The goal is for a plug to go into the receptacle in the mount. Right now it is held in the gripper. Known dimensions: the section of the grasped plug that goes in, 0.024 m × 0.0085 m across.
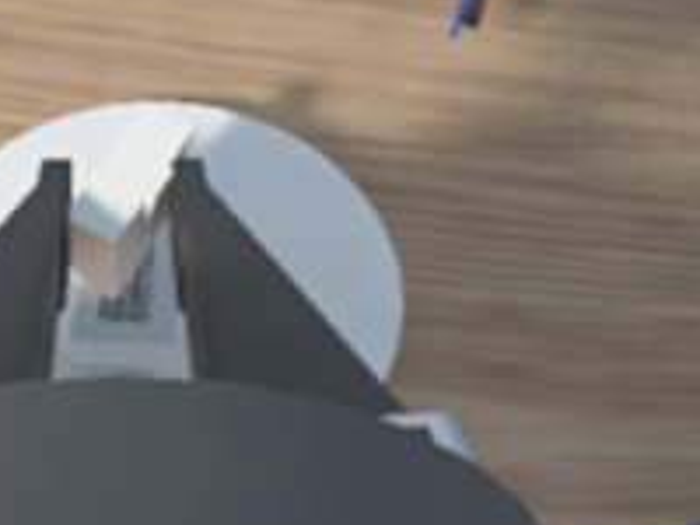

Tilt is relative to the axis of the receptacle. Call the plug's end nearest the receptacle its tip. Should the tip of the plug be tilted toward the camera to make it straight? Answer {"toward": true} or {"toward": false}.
{"toward": true}
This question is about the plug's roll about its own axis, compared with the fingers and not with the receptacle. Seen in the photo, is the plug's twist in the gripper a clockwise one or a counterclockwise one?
It's a clockwise twist.
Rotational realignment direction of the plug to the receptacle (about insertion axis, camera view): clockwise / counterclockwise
counterclockwise
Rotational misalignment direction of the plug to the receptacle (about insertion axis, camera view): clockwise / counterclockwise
clockwise
